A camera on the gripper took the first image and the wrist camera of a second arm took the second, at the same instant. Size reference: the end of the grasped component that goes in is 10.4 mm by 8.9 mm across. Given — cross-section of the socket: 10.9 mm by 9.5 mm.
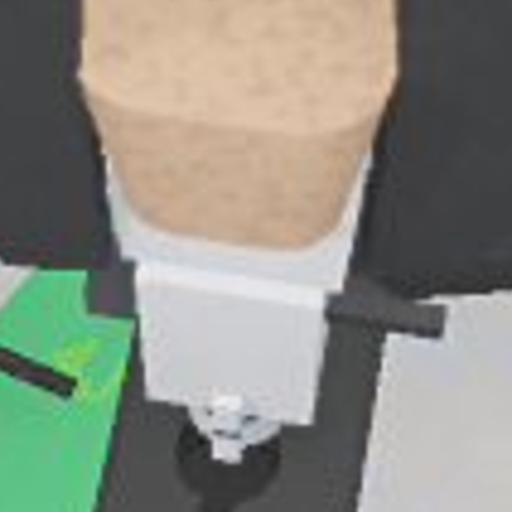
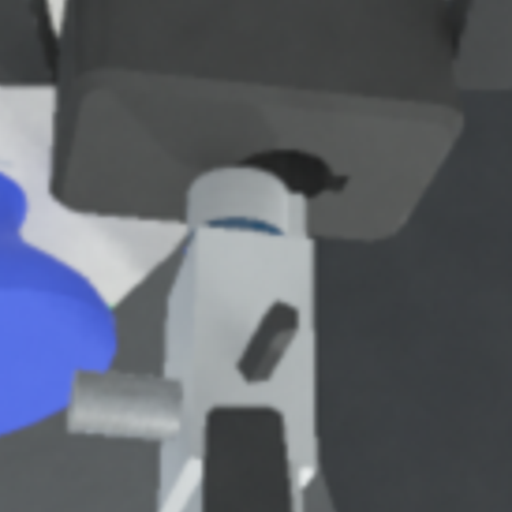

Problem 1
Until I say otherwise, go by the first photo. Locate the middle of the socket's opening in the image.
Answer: x=227, y=454
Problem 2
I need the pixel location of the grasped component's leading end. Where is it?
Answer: x=239, y=401
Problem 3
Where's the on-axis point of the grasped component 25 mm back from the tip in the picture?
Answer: x=239, y=257
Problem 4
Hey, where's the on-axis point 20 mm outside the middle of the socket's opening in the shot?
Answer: x=227, y=357
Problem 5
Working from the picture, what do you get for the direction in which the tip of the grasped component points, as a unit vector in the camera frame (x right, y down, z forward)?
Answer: [0.01, 0.44, 0.90]
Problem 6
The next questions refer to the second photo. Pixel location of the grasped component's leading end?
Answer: x=238, y=193
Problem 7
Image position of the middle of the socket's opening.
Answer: x=281, y=178
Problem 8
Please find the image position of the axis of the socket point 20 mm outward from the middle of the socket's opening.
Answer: x=290, y=379
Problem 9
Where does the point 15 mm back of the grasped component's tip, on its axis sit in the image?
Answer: x=235, y=344
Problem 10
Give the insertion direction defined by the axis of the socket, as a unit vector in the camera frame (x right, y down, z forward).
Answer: [-0.02, -0.84, 0.54]
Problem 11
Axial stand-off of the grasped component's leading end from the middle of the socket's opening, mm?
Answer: 2.3 mm
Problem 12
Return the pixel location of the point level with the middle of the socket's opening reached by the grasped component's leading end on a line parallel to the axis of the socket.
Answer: x=237, y=172
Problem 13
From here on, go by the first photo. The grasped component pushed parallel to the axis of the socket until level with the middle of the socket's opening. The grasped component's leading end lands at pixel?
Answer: x=238, y=411
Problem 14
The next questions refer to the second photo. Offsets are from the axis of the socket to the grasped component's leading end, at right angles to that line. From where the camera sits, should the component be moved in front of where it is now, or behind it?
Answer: behind
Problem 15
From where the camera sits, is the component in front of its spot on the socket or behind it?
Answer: in front
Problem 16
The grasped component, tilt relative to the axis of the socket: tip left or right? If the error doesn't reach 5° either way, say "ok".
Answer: ok
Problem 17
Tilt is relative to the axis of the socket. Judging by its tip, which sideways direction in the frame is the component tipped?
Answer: Right
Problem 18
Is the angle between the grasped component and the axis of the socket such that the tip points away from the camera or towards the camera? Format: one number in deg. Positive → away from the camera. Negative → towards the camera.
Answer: 0
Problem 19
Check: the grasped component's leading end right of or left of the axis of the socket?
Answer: left
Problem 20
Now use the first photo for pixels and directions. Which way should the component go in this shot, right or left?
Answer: It should go left.
